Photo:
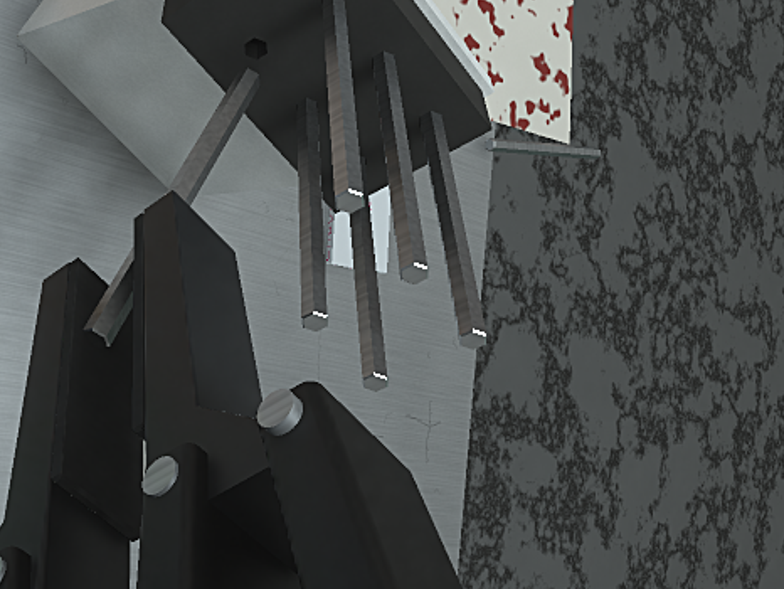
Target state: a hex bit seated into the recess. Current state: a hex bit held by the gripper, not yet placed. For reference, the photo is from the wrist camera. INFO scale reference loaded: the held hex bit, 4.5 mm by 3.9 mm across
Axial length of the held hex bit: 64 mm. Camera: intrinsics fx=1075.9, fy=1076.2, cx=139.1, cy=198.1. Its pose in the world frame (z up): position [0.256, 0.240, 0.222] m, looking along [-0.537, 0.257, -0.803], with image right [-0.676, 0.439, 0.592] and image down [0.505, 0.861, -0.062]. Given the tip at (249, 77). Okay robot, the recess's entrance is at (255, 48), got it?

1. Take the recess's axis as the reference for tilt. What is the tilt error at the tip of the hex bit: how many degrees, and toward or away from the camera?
5.9° toward the camera

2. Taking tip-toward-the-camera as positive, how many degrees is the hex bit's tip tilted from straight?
5.9 degrees

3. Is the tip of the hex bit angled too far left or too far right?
Too far right

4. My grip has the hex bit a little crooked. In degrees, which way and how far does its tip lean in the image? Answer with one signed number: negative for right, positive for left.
-18.7°

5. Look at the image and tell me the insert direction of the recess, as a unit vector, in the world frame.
[-0.80, -0.30, -0.52]

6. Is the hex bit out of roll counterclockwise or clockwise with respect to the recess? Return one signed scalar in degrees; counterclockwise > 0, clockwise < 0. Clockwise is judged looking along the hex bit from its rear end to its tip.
0.0

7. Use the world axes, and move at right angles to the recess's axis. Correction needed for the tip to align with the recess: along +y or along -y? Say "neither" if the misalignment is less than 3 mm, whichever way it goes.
neither

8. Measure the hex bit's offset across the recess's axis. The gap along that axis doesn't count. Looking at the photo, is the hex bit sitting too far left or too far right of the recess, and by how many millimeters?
Too far left, 0.9 mm

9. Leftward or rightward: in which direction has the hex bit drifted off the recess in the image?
Leftward

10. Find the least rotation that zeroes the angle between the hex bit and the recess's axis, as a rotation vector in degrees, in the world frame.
[3, -18, 6]

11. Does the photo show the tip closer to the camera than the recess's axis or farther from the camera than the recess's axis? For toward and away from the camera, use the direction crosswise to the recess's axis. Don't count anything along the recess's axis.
closer

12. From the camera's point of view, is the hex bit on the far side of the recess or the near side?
The near side
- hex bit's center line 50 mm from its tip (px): (136, 269)
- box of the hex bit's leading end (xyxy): [239, 67, 260, 87]
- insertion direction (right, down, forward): [0.10, -0.63, 0.77]
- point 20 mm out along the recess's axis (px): (253, 108)
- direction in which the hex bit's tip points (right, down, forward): [0.41, -0.66, 0.63]
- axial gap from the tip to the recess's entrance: 0.0113 m
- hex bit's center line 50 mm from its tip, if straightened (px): (242, 262)
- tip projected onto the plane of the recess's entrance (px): (251, 45)
